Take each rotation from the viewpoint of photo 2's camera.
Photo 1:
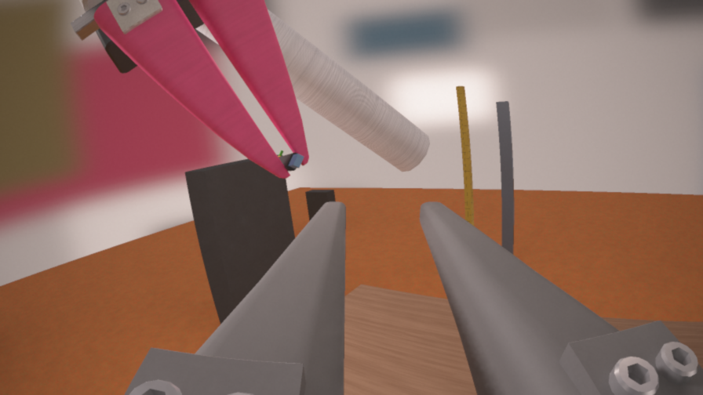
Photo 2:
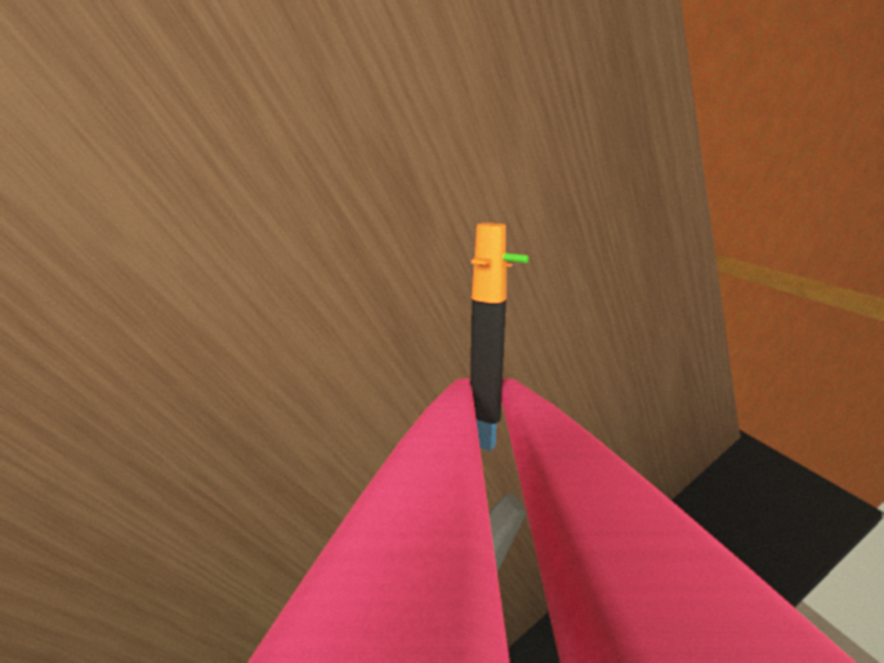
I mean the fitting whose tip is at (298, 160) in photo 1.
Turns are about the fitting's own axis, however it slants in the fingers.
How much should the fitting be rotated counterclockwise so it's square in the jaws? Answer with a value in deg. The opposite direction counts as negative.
30
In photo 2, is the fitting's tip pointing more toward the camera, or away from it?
Away
